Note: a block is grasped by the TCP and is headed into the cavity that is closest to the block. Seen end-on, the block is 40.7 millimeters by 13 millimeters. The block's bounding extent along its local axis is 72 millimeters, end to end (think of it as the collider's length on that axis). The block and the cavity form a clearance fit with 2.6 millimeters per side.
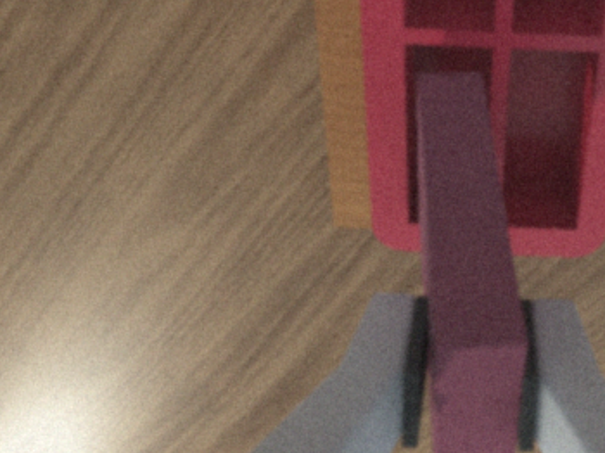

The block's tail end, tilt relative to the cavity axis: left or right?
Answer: right
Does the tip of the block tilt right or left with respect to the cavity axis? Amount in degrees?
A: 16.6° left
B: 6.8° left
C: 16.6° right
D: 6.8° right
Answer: B
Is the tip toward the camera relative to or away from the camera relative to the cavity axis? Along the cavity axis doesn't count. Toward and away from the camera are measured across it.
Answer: away
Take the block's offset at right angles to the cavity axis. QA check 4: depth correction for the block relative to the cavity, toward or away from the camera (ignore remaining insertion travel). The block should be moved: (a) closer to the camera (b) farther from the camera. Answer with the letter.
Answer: a
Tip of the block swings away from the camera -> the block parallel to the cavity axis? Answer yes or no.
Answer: yes
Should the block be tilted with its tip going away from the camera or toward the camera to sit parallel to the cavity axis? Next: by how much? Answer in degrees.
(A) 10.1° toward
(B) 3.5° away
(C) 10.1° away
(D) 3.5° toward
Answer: B
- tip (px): (448, 153)
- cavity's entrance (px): (447, 142)
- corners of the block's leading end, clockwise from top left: (417, 72), (481, 71), (475, 222), (419, 224)
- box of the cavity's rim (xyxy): [404, 43, 494, 226]
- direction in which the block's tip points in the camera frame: [-0.10, -0.66, 0.74]
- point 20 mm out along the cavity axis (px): (442, 195)
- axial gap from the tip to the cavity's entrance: 2 mm
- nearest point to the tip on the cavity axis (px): (447, 147)
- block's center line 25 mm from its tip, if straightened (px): (441, 223)
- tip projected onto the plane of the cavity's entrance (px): (448, 147)
